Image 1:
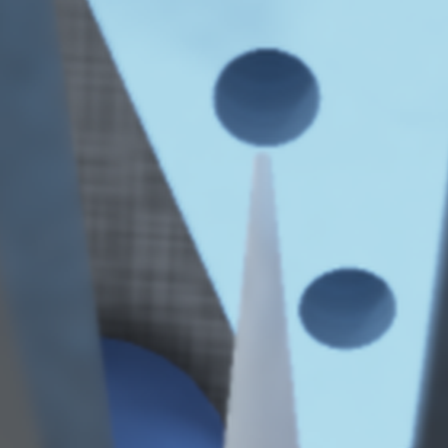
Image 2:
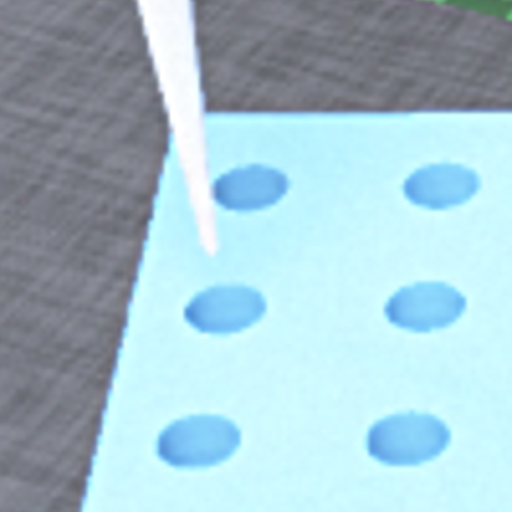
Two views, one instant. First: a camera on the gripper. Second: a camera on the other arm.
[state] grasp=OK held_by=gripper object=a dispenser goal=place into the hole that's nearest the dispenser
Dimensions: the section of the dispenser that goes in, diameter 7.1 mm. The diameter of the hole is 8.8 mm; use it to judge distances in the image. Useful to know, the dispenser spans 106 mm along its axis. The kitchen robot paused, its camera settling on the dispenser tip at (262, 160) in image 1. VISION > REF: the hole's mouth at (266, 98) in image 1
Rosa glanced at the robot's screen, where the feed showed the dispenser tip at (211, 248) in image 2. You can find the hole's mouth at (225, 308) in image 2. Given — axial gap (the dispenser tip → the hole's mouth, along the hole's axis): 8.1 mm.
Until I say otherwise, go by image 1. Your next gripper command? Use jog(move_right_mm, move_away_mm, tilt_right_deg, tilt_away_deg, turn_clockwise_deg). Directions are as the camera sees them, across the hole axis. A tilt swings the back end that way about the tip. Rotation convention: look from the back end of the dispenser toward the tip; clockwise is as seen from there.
jog(0.3, 0.0, 0, 0, 0)
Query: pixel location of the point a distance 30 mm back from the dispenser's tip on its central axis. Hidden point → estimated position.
(262, 420)
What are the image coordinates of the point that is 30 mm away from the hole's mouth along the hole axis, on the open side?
(266, 345)
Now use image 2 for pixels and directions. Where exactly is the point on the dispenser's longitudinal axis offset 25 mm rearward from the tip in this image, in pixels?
(174, 49)
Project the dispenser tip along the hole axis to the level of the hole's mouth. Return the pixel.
(222, 308)
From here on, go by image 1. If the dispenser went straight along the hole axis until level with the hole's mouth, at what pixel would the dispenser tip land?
(262, 98)
